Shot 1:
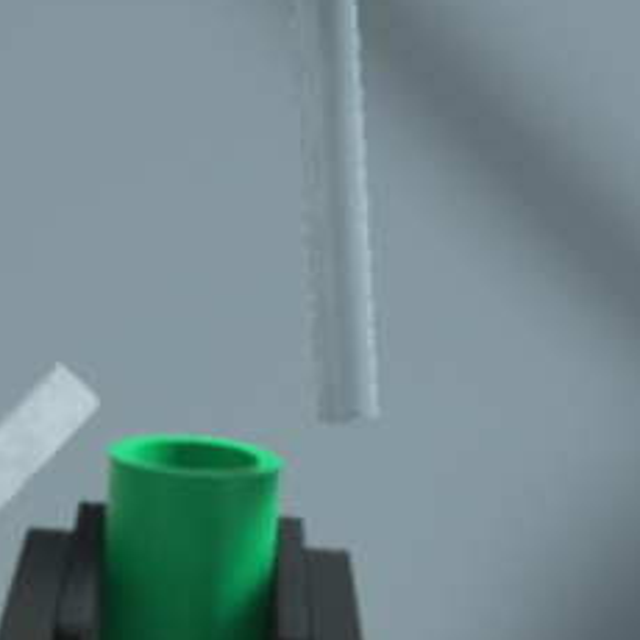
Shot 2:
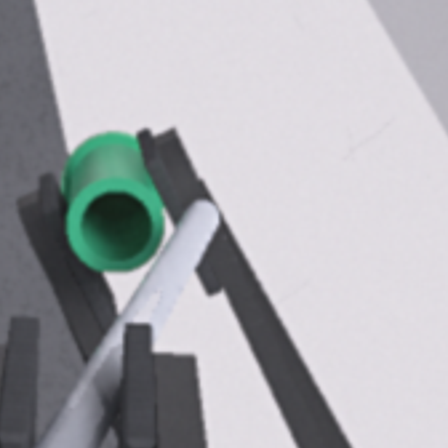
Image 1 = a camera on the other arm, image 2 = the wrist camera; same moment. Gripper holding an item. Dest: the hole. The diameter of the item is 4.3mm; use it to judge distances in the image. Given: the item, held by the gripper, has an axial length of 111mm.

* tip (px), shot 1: [347, 416]
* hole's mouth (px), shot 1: [195, 455]
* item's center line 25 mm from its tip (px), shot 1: [327, 55]
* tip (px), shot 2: [202, 217]
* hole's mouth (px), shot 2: [116, 226]
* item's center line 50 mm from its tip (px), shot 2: [151, 305]
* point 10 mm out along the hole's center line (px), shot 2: [117, 240]
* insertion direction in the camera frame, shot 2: [-0.11, -0.31, 0.95]
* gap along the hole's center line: 4.4 mm
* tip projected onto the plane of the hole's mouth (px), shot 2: [200, 211]
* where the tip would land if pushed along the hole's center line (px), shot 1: [341, 475]
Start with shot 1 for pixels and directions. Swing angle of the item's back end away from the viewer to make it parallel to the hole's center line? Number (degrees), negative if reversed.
-3
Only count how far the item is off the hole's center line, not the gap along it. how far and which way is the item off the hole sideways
10.8 mm right
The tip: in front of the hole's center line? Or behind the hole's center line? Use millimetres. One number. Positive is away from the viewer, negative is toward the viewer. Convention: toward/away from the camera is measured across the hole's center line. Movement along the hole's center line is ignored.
-2.4
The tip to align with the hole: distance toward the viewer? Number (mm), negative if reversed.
-2.4
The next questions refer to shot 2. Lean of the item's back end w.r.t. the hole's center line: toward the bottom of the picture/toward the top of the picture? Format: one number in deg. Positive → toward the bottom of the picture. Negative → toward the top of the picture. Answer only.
0
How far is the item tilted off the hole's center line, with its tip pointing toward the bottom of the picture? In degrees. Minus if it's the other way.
0
